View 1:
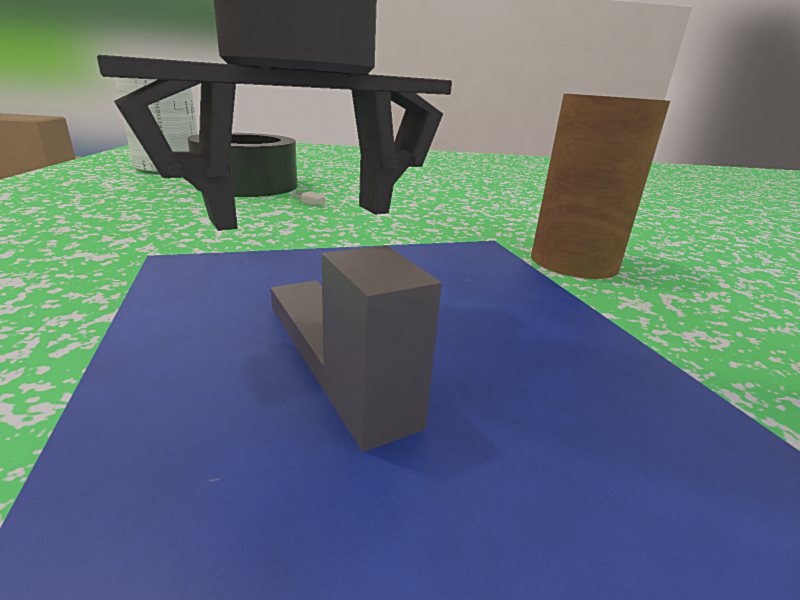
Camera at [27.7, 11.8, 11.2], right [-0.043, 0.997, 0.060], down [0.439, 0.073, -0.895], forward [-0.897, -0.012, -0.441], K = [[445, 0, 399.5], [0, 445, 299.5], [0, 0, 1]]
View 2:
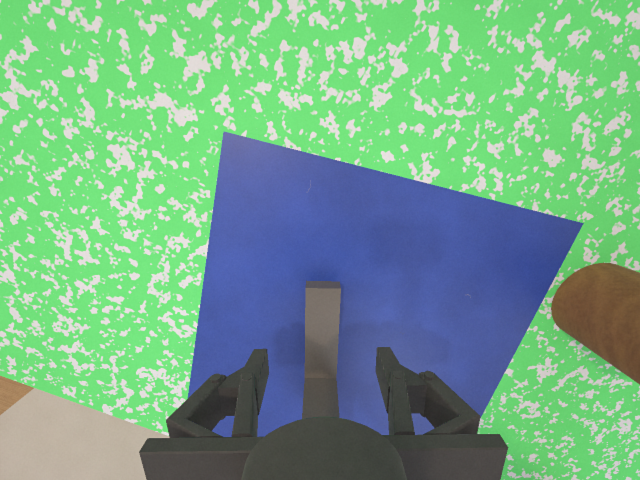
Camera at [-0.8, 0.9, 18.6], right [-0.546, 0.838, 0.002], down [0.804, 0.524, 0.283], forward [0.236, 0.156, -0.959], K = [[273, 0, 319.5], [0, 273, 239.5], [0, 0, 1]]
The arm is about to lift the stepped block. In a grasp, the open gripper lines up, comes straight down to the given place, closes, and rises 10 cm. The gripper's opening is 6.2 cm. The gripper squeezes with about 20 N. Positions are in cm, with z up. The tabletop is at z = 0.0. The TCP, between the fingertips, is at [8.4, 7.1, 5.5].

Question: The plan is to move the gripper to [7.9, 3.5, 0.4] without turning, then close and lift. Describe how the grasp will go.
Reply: A finger hits the stepped block on the way in.
